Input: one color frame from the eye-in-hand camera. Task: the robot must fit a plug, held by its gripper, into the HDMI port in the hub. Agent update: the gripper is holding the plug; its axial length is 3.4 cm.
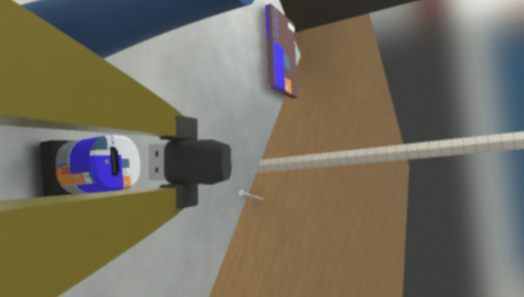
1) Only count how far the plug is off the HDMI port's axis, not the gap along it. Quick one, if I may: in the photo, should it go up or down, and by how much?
Up, 2.4 mm
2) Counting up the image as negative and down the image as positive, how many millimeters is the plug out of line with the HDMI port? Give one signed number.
+2.4 mm
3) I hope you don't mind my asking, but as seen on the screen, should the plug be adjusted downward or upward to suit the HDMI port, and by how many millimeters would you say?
Upward, 2.4 mm
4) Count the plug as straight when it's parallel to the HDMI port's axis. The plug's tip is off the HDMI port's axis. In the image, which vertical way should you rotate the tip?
Down
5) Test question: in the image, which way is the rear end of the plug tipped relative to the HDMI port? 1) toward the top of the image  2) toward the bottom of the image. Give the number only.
2
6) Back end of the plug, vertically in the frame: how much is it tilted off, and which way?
5°, down
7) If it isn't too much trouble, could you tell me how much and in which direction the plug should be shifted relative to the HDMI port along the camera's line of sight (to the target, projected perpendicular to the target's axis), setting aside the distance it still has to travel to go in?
22.6 mm away from the camera
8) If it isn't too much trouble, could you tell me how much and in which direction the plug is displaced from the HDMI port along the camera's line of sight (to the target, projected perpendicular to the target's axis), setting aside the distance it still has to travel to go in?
22.6 mm toward the camera
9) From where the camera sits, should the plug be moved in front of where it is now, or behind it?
behind
